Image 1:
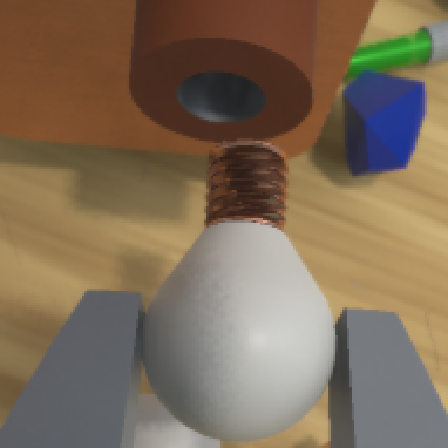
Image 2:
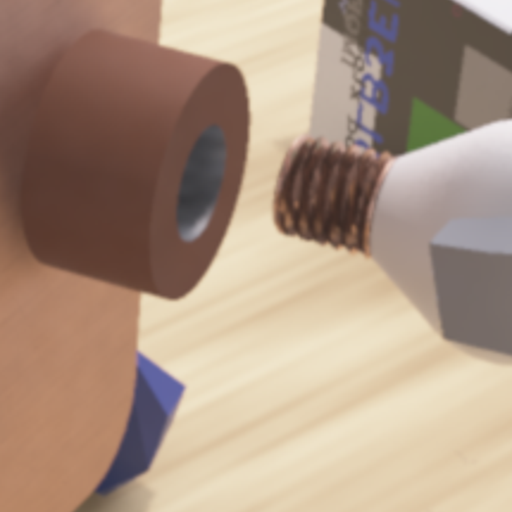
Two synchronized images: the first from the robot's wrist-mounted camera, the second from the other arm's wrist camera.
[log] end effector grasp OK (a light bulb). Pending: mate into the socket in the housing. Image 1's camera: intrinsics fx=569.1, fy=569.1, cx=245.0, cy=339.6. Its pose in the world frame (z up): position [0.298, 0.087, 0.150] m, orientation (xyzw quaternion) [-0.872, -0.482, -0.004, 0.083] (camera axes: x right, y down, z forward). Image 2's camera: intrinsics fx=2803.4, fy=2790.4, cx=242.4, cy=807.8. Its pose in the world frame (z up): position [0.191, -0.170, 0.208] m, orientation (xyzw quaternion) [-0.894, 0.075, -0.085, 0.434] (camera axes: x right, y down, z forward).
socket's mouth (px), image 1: (221, 98)
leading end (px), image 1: (248, 157)
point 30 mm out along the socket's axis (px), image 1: (208, 295)
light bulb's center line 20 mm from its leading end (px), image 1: (241, 290)
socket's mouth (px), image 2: (201, 183)
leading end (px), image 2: (291, 183)
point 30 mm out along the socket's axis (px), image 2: (449, 250)
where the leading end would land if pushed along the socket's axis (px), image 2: (218, 163)
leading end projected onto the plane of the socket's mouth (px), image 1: (251, 99)

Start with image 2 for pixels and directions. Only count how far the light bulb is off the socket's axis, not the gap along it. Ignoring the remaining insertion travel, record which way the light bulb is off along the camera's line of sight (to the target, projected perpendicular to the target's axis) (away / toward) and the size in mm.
Away, 4 mm

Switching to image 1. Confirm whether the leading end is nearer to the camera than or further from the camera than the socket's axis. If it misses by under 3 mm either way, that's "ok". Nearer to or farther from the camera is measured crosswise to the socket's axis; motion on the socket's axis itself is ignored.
ok

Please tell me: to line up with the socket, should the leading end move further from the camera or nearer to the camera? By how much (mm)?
0 mm

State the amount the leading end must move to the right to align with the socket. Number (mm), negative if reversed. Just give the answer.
-4

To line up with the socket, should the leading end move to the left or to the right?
left
